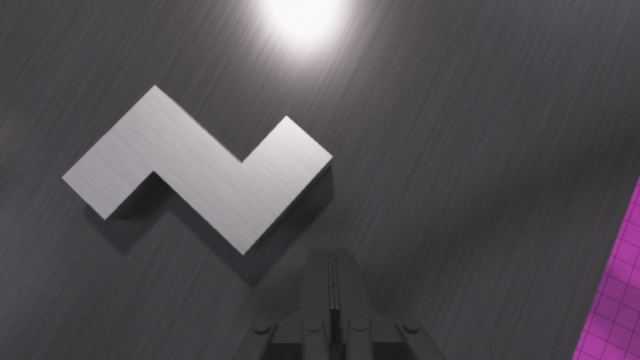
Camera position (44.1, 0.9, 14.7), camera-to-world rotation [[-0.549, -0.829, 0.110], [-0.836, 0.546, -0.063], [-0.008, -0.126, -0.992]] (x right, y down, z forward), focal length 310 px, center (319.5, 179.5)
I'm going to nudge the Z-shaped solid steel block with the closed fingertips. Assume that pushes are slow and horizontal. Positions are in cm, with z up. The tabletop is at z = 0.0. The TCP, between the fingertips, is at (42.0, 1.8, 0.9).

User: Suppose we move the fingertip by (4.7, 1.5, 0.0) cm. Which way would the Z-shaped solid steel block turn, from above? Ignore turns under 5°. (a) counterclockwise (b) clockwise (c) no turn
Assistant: c

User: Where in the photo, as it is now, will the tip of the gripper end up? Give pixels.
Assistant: (244, 198)

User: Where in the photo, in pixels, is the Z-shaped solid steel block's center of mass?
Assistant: (204, 170)

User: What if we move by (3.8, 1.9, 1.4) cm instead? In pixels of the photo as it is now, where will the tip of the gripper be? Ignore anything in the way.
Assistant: (240, 221)
